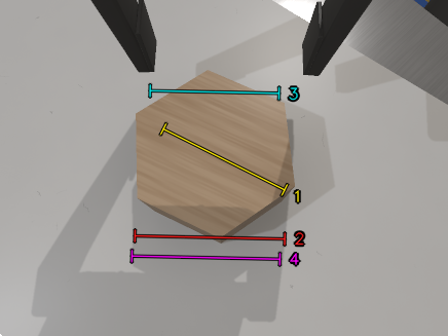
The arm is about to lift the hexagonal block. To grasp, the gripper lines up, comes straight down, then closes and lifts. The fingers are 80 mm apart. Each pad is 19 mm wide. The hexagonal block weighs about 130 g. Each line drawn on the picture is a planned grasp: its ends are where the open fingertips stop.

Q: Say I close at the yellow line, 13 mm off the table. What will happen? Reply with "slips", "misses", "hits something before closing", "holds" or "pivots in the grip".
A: hits something before closing
